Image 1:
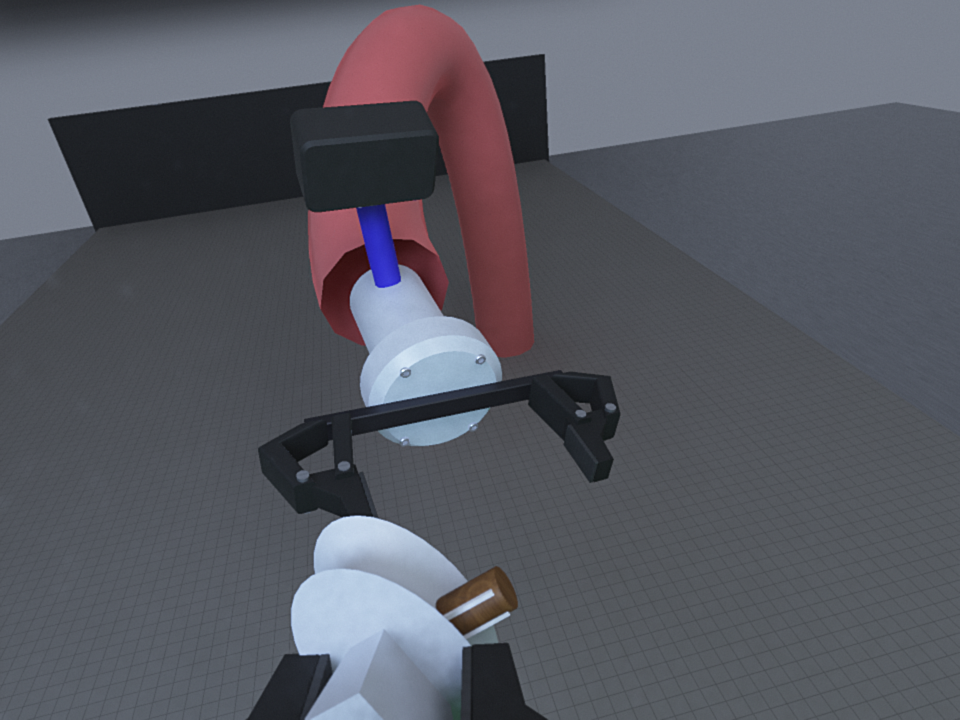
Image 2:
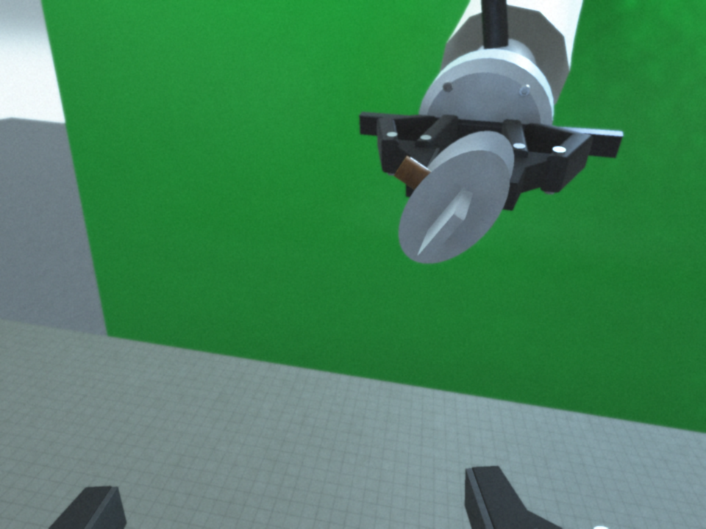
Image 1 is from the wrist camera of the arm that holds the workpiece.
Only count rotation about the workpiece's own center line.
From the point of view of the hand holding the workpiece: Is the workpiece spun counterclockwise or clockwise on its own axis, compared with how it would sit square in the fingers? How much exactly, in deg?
counterclockwise, 30°
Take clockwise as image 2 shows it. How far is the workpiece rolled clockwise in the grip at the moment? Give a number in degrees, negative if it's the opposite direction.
30
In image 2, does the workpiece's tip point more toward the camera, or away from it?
toward
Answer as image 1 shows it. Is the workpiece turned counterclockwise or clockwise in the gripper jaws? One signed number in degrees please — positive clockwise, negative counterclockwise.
-30
